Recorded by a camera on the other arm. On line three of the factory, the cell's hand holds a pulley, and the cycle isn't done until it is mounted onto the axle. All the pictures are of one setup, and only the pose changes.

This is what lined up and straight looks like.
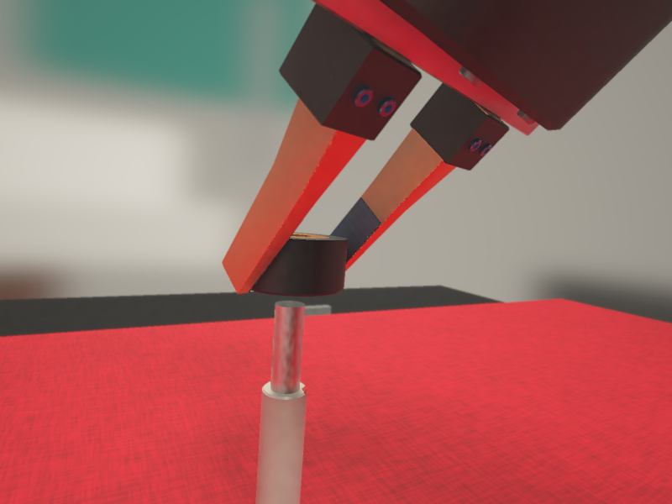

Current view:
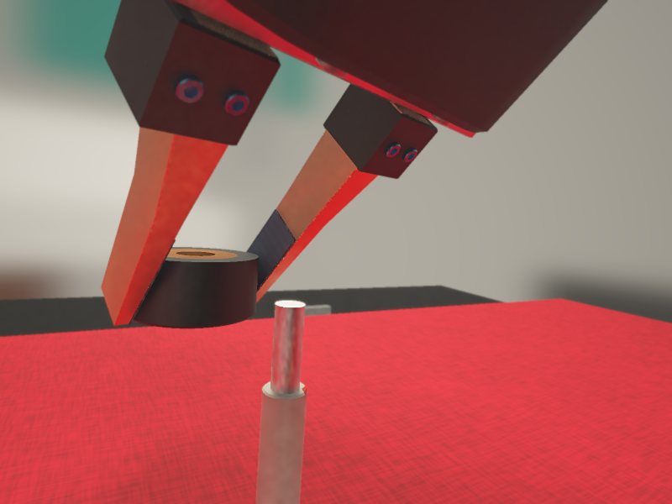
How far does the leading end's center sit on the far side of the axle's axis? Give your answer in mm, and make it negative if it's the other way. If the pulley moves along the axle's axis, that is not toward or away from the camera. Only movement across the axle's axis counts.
-13.4
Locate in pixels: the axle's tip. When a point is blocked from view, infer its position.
[290, 304]
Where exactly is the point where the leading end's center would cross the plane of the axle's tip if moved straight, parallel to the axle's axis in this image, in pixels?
[193, 312]

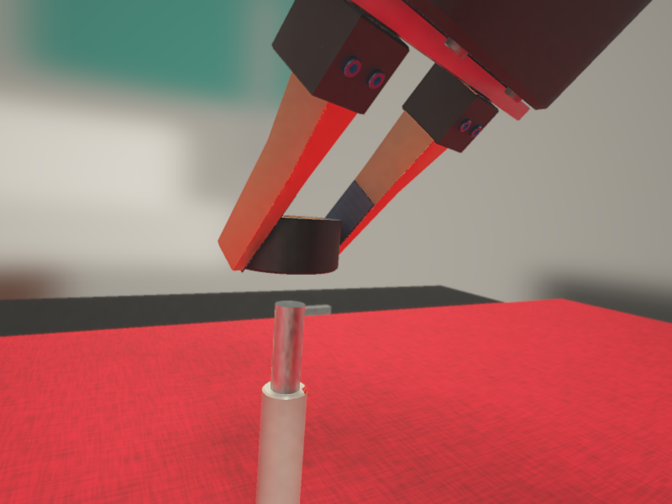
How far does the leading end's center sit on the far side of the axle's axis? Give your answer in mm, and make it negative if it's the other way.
3.5
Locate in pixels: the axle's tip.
[290, 304]
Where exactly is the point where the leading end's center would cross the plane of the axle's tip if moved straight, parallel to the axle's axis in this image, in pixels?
[284, 301]

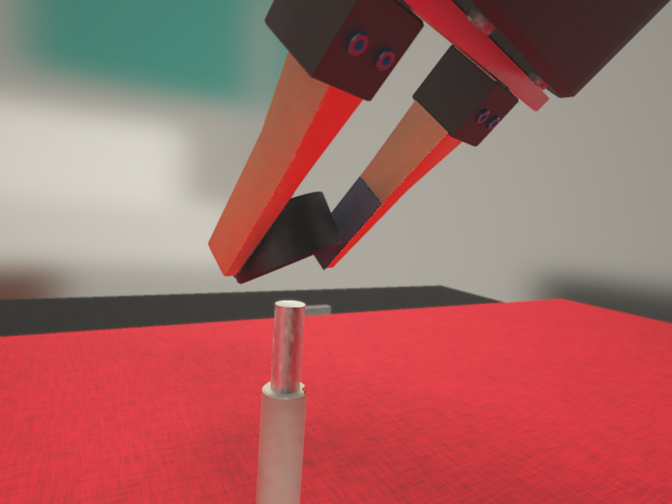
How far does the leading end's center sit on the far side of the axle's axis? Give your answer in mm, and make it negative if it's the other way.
-6.7
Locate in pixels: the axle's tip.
[290, 304]
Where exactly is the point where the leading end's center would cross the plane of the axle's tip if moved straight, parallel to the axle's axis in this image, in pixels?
[288, 308]

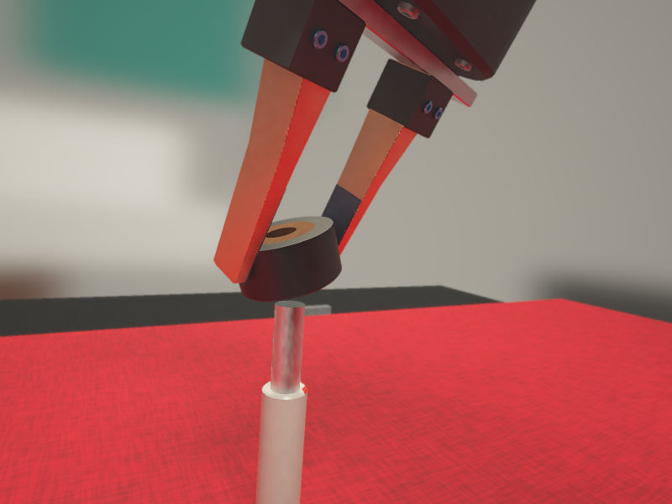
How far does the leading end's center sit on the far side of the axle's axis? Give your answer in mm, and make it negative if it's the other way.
4.0
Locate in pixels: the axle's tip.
[290, 304]
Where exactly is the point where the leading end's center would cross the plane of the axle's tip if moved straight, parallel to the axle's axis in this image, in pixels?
[290, 301]

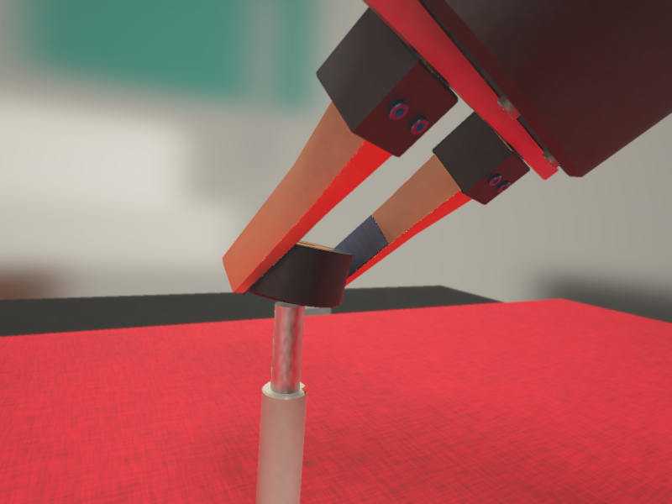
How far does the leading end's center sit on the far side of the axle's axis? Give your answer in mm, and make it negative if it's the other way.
-3.6
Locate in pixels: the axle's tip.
[290, 304]
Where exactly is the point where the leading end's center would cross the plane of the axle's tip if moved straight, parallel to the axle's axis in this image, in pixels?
[287, 306]

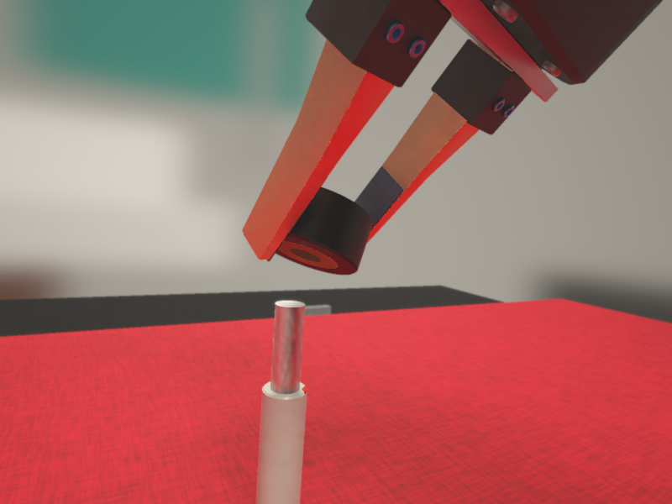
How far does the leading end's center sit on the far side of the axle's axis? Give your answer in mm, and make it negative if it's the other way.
-3.6
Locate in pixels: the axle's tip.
[290, 304]
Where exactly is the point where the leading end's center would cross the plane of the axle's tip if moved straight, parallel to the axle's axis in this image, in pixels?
[301, 307]
